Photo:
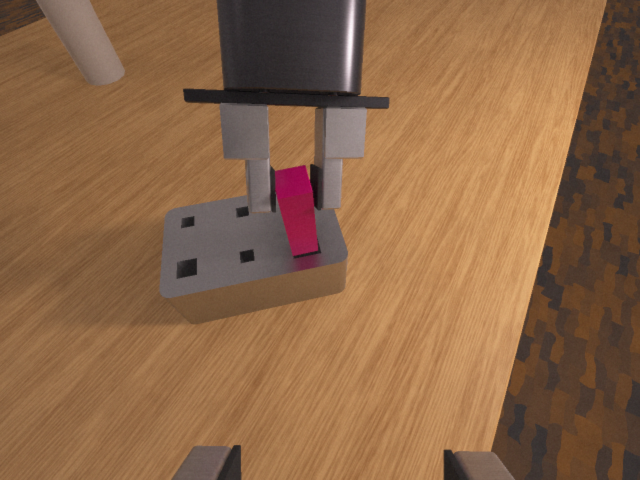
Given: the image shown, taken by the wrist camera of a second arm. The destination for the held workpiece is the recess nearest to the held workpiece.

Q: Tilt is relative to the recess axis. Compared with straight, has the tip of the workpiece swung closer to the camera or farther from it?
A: farther
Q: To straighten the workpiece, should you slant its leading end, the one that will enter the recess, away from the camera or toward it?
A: toward
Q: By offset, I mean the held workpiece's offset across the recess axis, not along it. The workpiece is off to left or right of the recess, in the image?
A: Left
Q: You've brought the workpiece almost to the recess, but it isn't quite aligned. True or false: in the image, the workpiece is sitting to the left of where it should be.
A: True
